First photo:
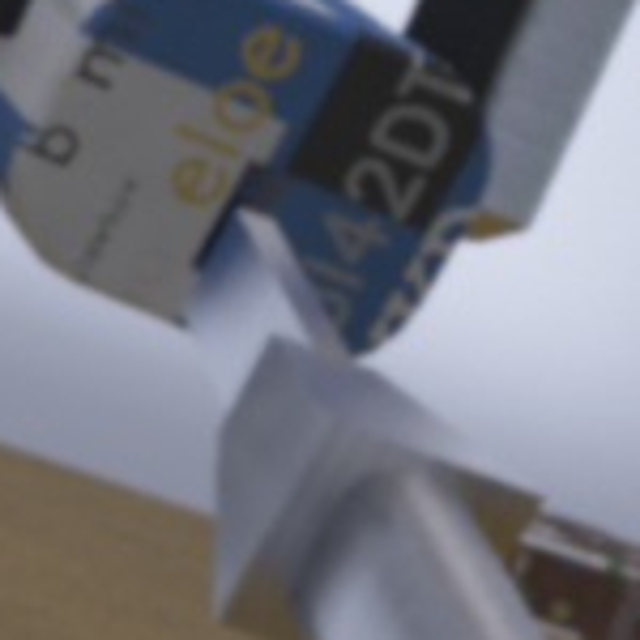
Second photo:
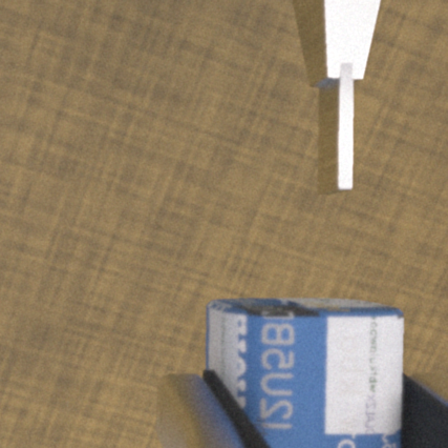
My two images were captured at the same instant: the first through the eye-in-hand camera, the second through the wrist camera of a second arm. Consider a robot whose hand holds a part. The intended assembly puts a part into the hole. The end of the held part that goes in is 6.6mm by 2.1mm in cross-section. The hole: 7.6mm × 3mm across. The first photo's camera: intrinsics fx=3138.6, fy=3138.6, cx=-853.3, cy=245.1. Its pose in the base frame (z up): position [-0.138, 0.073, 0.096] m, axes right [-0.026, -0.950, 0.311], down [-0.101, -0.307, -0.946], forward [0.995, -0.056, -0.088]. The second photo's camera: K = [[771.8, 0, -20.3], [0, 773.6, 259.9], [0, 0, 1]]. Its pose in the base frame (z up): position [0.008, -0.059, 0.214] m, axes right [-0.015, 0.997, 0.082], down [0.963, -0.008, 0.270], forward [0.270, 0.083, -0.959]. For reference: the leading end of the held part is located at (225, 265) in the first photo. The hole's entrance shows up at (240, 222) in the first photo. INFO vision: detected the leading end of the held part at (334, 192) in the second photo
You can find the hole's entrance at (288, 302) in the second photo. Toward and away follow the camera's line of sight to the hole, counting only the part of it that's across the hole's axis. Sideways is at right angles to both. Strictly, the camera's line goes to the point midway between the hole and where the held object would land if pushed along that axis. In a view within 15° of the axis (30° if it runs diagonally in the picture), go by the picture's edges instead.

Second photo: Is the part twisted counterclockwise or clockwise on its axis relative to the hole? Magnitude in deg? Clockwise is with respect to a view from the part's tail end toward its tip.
4° counterclockwise

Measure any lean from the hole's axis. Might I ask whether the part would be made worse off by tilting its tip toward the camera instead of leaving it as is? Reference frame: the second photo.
Yes
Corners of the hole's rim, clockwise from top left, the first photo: (249, 157), (294, 176), (231, 287), (187, 268)
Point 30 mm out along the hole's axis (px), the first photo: (411, 398)
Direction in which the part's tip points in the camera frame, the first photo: [0.12, -0.38, 0.92]
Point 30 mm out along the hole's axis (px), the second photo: (291, 113)
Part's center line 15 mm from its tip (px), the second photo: (335, 98)
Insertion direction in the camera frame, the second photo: [0.00, 1.00, 0.05]
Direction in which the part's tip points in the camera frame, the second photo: [-0.03, 1.00, -0.05]
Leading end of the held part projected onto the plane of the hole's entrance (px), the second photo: (331, 302)
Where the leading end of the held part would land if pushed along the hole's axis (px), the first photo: (141, 173)
